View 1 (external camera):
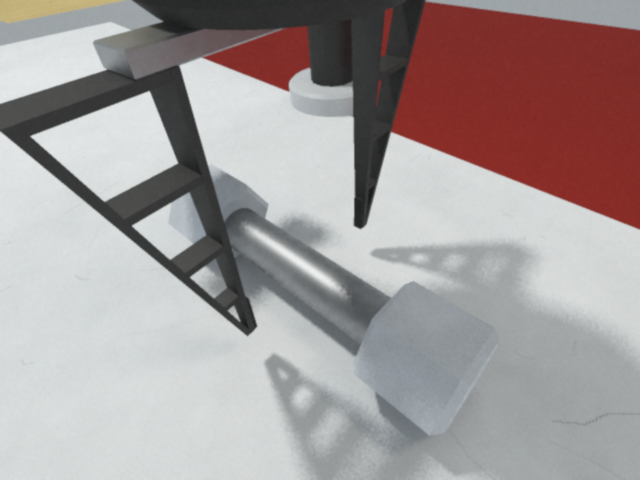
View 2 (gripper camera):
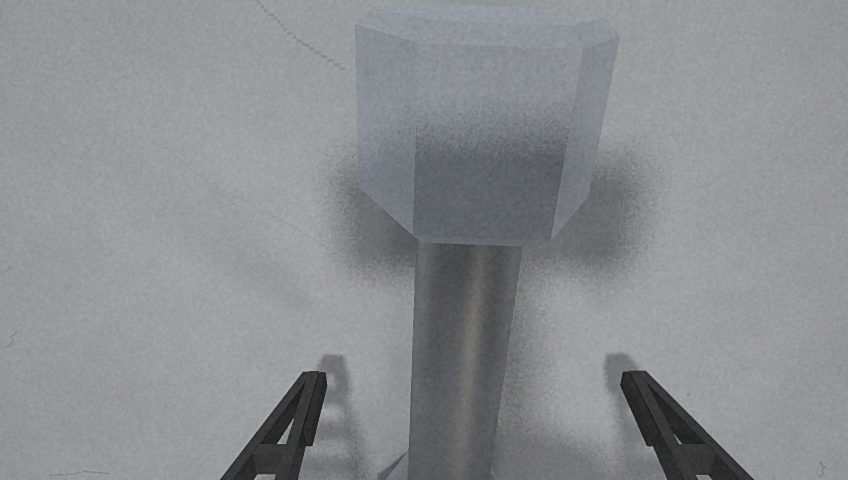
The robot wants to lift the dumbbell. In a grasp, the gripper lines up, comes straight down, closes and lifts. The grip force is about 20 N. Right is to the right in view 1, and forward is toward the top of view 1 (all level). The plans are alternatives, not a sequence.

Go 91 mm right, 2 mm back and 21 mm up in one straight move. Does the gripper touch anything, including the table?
Yes

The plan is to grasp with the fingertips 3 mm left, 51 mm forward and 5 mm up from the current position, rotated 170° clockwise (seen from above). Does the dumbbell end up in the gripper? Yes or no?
No

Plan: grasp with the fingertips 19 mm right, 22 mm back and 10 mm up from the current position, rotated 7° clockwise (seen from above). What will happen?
It slips out of the fingers as they lift.

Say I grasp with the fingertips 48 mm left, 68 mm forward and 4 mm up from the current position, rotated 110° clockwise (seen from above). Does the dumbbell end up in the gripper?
No.

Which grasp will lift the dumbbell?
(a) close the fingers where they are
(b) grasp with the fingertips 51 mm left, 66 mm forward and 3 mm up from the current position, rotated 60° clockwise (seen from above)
(a)

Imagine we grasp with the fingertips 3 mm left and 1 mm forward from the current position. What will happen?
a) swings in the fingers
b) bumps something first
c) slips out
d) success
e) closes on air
d

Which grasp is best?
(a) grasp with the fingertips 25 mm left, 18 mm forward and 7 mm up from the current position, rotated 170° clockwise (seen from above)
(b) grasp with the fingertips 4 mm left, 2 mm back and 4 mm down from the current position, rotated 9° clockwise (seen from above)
(b)

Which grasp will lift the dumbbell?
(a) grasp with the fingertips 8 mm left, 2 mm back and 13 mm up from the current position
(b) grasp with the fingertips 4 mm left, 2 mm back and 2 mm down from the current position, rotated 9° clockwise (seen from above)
(b)

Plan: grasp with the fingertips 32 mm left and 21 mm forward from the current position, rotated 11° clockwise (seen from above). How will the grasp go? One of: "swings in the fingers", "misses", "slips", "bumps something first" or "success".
swings in the fingers

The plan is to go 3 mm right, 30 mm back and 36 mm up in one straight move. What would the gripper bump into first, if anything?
Nothing

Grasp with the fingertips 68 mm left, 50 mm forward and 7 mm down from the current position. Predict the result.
It swings in the fingers, since they grip too far from its center of mass.

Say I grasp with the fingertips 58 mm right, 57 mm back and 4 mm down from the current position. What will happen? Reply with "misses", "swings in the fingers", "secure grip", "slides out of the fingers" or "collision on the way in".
swings in the fingers

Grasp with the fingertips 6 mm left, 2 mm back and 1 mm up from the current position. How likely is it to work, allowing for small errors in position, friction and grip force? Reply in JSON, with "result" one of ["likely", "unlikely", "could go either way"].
{"result": "likely"}
